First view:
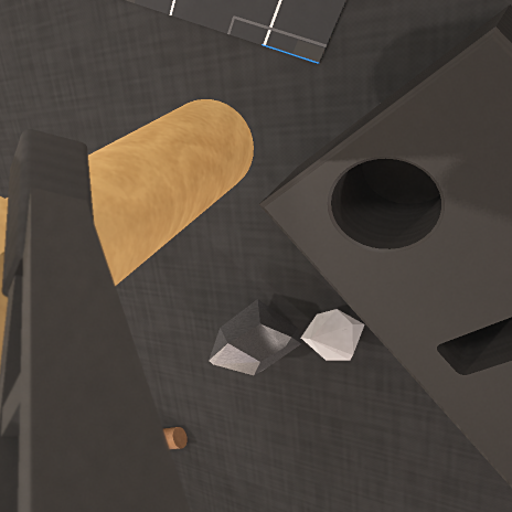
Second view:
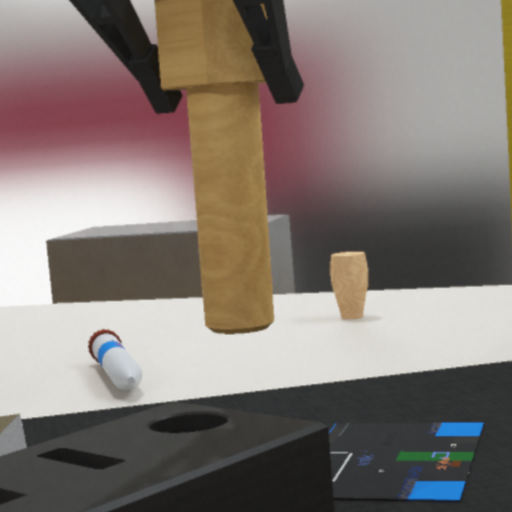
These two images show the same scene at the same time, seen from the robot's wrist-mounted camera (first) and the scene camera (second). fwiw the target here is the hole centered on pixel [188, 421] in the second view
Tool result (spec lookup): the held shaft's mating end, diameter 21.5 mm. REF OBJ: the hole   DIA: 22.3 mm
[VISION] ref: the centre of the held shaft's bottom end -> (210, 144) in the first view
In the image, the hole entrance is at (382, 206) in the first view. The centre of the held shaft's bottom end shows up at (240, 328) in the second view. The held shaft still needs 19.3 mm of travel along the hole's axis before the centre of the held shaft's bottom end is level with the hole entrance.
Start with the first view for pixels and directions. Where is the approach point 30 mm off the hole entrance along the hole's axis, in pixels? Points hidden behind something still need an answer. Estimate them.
(347, 262)

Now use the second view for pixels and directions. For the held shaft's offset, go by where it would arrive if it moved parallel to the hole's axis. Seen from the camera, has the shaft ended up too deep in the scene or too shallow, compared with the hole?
Too deep

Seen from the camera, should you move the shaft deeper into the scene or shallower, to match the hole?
Shallower

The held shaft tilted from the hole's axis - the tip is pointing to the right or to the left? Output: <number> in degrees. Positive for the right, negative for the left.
-1

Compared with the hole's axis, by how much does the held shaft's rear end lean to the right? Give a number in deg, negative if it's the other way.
1

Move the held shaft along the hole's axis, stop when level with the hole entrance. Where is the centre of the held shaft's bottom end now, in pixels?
(245, 390)

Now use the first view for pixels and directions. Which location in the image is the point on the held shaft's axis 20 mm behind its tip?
(168, 172)

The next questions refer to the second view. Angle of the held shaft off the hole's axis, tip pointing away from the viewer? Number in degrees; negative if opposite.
0

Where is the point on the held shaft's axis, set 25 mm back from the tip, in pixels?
(234, 247)

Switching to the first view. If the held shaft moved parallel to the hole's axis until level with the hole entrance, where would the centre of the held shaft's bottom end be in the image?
(243, 122)

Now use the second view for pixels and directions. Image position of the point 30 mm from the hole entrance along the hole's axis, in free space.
(179, 316)

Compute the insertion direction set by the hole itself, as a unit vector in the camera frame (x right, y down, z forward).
[0.09, 0.99, 0.14]
